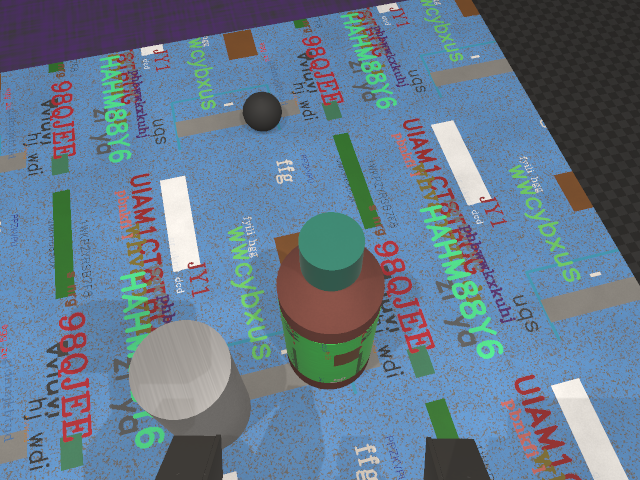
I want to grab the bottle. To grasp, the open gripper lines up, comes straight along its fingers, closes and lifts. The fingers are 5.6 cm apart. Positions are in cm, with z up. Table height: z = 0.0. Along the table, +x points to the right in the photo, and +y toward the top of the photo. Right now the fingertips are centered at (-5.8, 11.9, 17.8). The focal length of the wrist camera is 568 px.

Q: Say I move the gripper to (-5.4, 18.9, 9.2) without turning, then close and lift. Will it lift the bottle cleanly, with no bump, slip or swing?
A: No

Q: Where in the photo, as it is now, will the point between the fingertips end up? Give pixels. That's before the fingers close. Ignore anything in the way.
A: (331, 327)

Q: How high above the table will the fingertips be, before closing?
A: 9.2 cm
